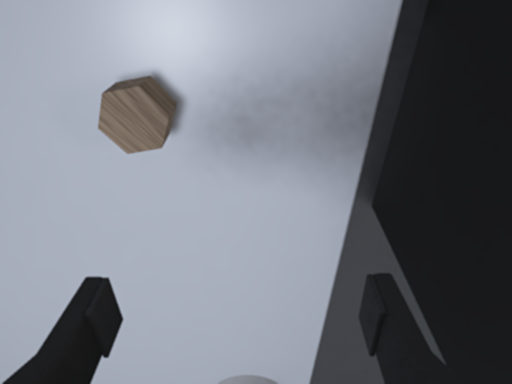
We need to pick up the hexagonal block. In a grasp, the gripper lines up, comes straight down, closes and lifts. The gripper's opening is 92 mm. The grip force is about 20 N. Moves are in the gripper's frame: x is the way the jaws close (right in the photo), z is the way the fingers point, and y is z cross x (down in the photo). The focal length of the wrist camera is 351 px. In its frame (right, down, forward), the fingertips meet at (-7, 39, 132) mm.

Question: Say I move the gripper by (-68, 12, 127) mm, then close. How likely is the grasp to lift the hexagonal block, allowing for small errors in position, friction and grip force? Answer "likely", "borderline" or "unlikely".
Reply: unlikely
